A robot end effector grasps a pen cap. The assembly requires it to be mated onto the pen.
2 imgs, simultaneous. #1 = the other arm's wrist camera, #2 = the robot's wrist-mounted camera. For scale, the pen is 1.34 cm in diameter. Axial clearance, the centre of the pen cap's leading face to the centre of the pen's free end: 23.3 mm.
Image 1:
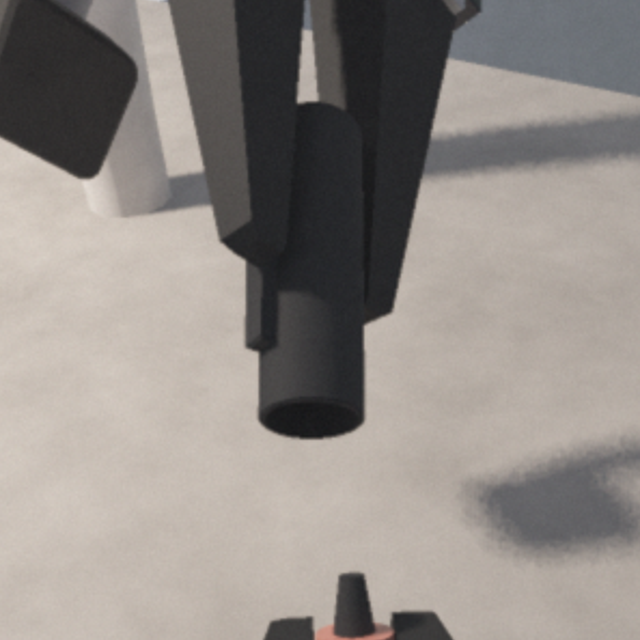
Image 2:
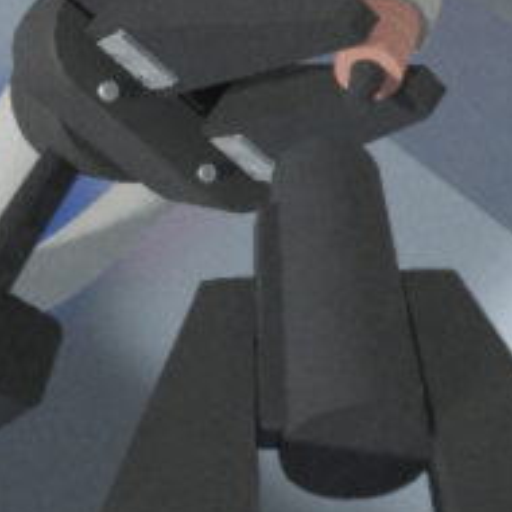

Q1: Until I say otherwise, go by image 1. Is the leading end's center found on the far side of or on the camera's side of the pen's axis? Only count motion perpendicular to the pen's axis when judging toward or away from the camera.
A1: Far side
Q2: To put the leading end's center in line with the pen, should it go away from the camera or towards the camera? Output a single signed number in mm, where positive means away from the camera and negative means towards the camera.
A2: -5.0
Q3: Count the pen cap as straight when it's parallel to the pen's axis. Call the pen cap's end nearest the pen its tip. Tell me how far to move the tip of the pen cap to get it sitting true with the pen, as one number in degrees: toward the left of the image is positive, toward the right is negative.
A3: -3°
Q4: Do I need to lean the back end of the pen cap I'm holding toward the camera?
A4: Yes.
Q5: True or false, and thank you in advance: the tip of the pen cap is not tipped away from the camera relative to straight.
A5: True
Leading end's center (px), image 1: (311, 420)
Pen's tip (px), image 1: (351, 575)
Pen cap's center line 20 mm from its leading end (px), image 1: (311, 300)
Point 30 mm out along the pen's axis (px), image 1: (341, 370)
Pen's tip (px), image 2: (356, 108)
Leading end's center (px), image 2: (325, 181)
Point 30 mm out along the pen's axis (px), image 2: (311, 244)
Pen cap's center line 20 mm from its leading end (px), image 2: (335, 272)
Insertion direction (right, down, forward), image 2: [0.29, -0.76, 0.59]
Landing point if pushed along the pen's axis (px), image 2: (360, 77)
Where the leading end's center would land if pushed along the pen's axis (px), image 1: (320, 570)
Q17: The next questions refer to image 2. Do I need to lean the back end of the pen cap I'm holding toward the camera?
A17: No.
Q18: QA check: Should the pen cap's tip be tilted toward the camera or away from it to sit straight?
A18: The tip should be tilted 16° toward the camera.
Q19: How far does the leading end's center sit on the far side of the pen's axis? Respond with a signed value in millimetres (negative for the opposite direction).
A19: -6.9
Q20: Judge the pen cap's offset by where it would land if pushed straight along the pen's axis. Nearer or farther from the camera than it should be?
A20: nearer
